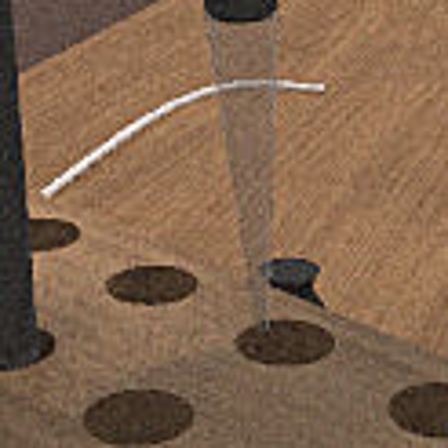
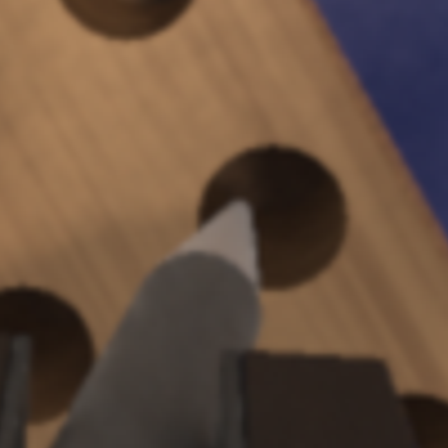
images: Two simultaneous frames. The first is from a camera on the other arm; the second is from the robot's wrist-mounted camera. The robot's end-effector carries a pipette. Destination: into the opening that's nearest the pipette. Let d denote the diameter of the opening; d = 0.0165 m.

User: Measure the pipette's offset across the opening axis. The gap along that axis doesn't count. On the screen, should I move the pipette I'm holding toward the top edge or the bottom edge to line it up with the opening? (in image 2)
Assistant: bottom
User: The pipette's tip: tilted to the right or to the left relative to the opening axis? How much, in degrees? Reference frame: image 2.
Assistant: right, 3 deg
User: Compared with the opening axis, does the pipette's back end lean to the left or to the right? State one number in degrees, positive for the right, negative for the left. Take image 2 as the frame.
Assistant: -3
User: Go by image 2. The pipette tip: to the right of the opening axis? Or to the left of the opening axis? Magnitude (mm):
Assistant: left, 3.6 mm
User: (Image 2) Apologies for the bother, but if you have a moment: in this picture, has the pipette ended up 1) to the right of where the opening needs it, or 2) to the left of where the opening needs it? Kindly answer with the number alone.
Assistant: 2
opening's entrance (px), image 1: (285, 342)
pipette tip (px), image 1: (262, 328)
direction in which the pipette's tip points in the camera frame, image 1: [0.02, 0.90, 0.44]
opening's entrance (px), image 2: (272, 218)
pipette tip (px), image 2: (239, 210)
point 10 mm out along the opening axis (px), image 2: (272, 235)
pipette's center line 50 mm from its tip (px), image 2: (200, 307)
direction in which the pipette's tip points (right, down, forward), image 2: [0.20, -0.23, 0.95]
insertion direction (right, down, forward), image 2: [0.14, -0.24, 0.96]
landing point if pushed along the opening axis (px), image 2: (239, 207)
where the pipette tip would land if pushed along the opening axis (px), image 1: (262, 341)
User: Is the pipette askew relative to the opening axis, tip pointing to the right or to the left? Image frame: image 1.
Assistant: right
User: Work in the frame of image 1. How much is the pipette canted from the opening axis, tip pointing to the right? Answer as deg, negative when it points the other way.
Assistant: 3
